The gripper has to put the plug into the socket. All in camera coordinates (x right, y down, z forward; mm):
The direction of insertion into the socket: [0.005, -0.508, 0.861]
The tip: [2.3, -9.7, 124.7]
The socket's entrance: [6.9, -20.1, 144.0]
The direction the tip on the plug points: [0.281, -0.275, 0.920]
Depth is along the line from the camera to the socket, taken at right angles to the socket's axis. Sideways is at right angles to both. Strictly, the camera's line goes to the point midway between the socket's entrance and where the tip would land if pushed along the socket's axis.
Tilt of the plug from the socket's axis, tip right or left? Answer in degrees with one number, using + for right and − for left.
15
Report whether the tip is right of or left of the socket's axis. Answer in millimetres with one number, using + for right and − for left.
-4.5
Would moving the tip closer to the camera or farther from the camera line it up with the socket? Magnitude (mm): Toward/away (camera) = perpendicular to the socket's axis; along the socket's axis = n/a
1.2 mm farther
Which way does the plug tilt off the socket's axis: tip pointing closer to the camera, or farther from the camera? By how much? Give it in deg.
15 degrees farther
